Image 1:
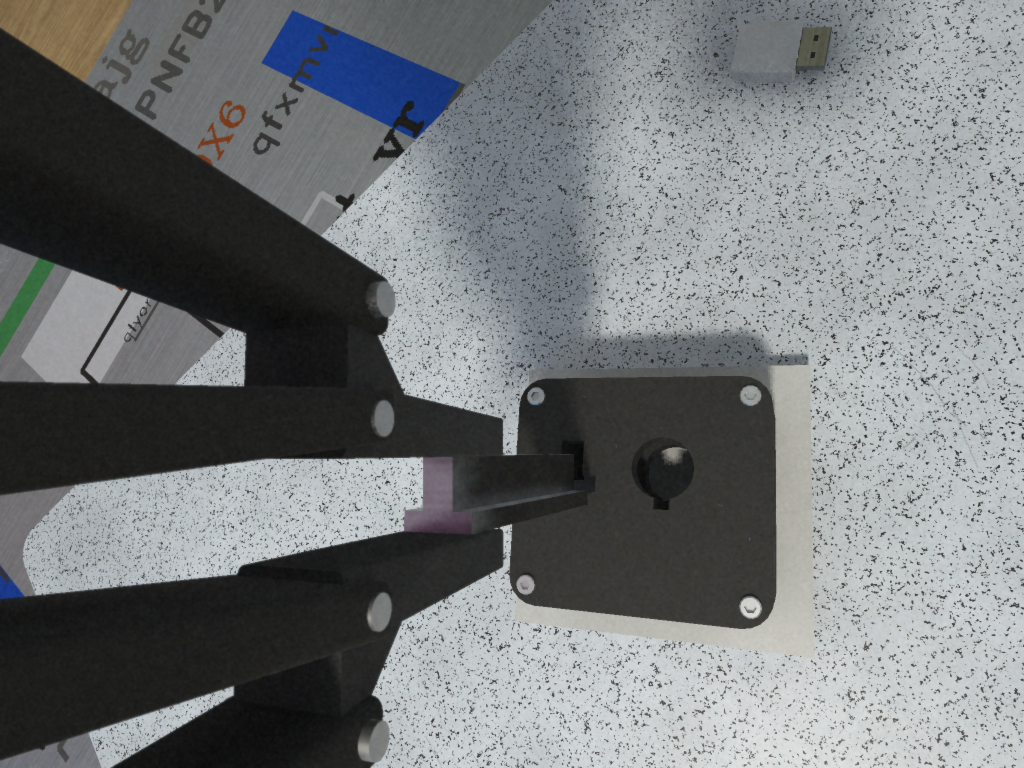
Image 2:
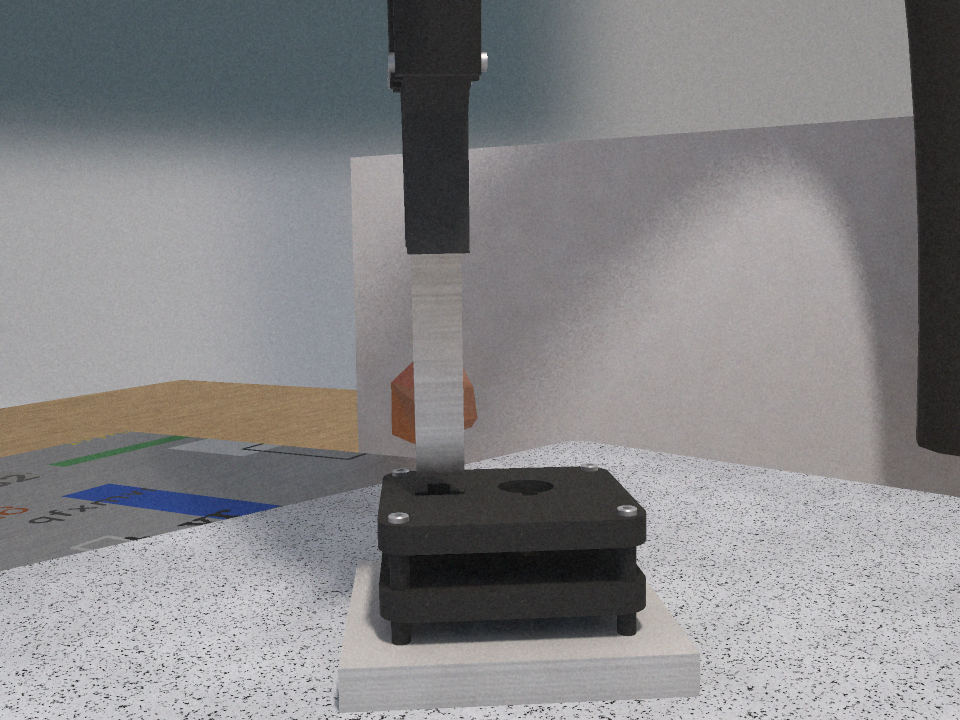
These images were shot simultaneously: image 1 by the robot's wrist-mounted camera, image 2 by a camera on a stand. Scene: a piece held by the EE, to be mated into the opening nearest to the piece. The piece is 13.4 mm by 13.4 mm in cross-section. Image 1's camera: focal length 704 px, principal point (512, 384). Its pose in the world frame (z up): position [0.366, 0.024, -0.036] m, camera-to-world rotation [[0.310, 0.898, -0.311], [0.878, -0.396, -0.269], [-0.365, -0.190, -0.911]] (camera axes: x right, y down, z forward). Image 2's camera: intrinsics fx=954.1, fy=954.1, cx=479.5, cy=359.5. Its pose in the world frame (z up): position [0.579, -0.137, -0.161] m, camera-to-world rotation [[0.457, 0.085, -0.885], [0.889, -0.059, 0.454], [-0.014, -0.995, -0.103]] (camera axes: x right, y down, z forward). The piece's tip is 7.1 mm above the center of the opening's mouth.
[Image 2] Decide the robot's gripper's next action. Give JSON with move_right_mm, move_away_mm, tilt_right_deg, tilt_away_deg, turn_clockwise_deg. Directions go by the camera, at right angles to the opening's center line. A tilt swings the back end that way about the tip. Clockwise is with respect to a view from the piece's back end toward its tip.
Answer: {"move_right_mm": -0.2, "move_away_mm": 4.3, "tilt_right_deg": 0, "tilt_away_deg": 6, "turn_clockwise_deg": 1}
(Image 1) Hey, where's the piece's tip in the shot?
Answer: (563, 479)
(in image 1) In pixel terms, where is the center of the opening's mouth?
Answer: (571, 465)
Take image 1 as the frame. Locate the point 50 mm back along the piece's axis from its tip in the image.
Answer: (488, 488)
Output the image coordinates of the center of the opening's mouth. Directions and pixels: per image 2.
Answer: (439, 488)
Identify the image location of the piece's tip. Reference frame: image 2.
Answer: (439, 468)
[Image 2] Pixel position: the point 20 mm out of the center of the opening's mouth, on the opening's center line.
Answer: (437, 421)
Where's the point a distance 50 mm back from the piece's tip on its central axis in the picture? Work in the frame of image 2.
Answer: (435, 294)
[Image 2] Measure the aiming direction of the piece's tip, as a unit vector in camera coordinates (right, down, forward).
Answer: [0.01, 0.98, 0.21]
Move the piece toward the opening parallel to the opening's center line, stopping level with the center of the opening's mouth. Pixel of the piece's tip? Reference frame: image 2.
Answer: (439, 492)
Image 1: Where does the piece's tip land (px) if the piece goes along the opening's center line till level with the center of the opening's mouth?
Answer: (571, 480)
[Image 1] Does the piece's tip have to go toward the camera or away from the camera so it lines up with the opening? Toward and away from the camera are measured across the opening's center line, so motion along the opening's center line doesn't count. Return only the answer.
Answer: Away
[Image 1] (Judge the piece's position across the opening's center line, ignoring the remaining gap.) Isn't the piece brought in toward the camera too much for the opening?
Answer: Yes
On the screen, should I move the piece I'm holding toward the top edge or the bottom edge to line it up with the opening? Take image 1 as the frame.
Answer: top
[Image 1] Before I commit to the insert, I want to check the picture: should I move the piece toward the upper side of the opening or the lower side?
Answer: Move it toward the upper side in the picture.
